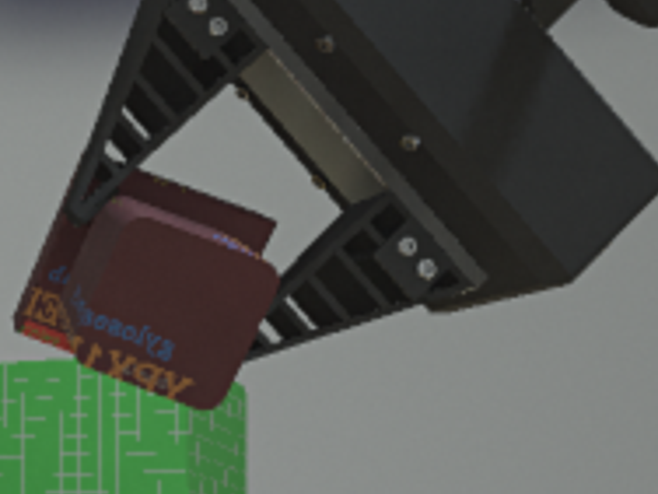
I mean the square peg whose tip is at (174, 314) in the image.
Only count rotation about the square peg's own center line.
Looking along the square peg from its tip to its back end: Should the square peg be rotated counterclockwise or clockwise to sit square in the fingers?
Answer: Clockwise

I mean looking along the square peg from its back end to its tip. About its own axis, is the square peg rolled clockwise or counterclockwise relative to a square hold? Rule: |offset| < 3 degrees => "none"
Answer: Clockwise
